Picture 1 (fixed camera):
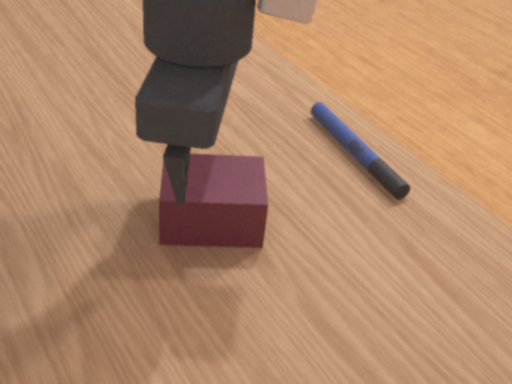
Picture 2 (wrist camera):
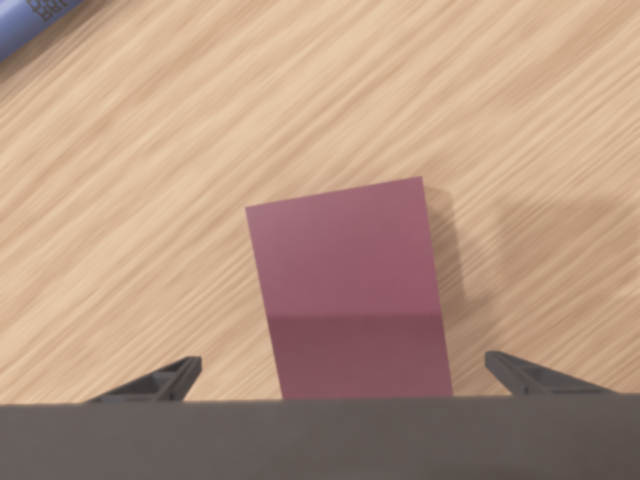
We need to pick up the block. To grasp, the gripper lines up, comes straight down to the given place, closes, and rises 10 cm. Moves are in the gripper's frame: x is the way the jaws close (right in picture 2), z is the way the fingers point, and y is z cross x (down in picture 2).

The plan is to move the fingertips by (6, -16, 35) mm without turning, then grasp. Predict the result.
It's held firmly, and lifts cleanly.
